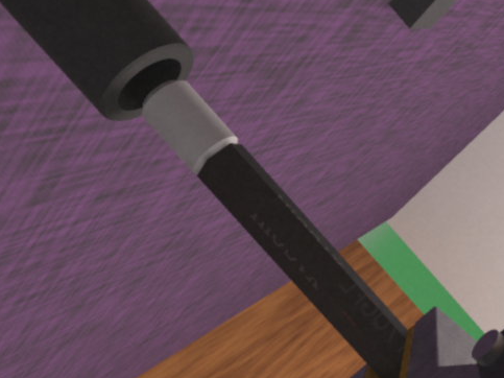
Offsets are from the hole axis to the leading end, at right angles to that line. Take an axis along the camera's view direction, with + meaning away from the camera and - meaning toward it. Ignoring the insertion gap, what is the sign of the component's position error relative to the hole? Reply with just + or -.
+
